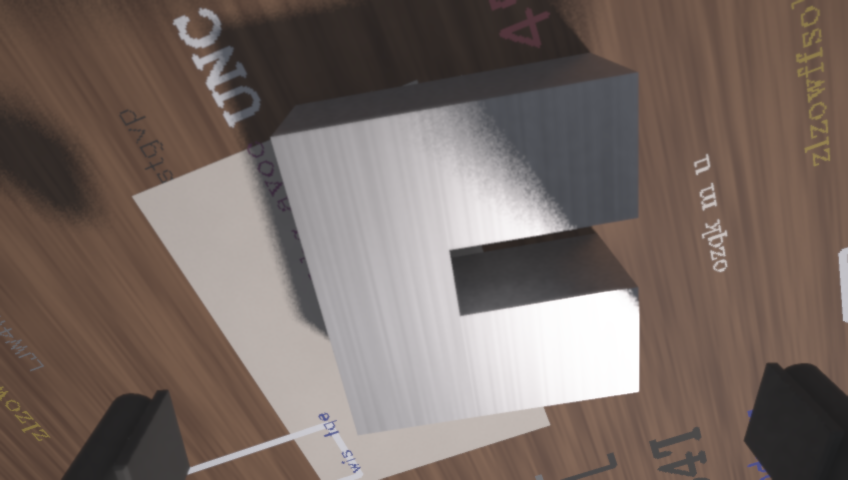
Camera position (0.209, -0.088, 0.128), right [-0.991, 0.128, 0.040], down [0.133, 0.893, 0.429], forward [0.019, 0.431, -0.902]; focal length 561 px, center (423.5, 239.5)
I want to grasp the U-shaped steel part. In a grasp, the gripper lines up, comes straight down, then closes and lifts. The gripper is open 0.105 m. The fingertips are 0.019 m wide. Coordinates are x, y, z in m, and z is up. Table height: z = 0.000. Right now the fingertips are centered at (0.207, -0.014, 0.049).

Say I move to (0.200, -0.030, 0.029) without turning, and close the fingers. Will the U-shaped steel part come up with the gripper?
No

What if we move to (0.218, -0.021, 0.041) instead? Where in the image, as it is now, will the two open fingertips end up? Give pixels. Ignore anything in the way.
(129, 374) and (677, 350)
